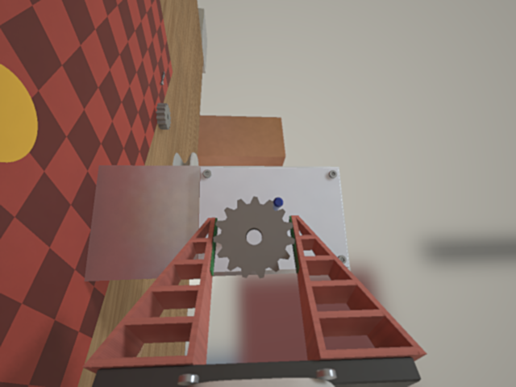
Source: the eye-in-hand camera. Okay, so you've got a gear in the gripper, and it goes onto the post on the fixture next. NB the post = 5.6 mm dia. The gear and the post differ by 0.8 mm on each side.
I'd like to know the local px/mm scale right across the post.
1.9

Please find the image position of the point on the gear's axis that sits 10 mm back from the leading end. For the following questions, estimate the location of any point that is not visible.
[254, 236]

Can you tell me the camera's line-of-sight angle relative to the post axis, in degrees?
16°

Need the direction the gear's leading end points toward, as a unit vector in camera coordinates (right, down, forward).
[-0.01, 0.22, 0.97]

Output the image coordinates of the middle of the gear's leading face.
[254, 237]

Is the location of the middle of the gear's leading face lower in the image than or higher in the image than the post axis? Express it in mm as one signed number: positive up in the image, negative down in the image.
-19.3

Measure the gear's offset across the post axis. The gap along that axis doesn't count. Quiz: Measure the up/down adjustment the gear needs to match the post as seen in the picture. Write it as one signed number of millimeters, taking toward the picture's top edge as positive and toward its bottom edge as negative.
+19.3 mm

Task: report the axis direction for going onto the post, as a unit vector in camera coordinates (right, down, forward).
[-0.10, 0.24, 0.97]

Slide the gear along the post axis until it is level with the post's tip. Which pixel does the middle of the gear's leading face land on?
[252, 238]

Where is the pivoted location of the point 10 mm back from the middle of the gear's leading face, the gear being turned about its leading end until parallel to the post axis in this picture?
[256, 235]

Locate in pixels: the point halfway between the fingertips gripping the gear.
[253, 219]
